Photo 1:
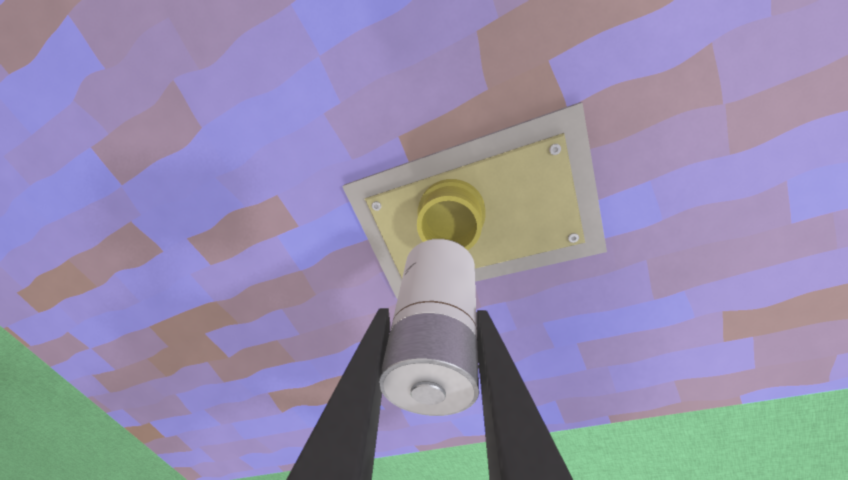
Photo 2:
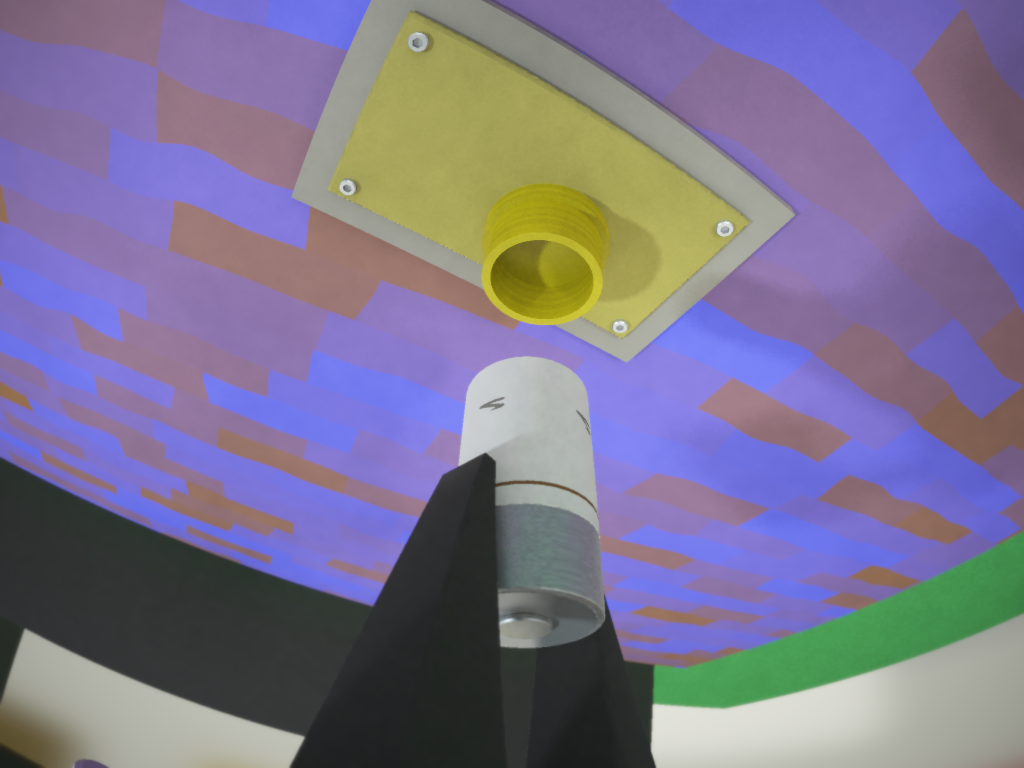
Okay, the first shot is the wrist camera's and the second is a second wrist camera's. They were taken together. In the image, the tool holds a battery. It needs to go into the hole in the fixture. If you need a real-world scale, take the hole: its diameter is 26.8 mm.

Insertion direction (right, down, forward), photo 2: [0.11, -0.76, 0.64]
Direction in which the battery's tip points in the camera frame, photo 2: [0.03, -0.69, 0.73]
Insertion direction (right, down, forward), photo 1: [0.14, -0.46, 0.88]
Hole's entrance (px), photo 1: (448, 226)
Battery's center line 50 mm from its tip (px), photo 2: (524, 622)
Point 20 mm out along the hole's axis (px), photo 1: (445, 246)
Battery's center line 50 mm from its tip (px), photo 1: (428, 391)
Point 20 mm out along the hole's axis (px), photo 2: (535, 337)
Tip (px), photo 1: (440, 266)

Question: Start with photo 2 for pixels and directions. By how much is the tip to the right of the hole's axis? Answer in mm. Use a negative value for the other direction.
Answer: -0.5

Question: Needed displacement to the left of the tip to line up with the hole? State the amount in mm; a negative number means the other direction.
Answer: -0.5

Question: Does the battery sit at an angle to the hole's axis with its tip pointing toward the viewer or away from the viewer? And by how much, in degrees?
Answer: Away, 7°
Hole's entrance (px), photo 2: (541, 281)
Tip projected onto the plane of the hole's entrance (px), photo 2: (539, 284)
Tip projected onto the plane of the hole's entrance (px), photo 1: (447, 224)

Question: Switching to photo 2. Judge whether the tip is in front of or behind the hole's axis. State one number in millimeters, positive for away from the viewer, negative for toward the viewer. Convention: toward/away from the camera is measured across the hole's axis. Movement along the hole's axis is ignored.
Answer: 1.1

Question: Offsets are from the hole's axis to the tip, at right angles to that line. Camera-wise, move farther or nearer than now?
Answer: Nearer

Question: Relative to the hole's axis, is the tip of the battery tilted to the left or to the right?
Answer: Left
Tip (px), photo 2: (526, 401)
